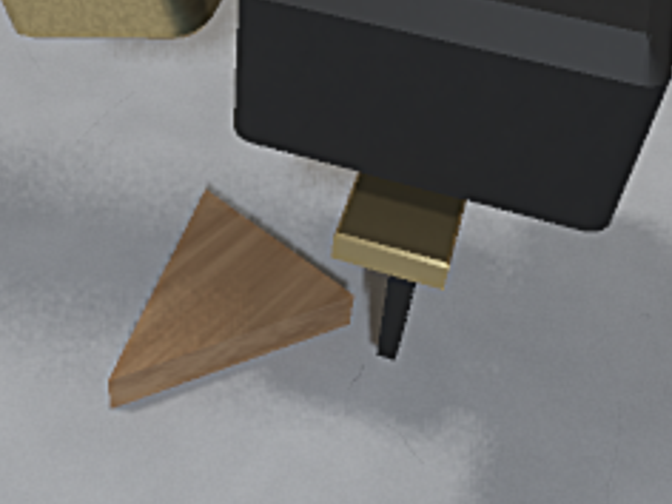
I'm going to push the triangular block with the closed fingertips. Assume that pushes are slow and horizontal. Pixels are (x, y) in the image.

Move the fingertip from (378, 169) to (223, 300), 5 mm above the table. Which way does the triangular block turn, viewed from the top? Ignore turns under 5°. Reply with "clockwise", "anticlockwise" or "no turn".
no turn
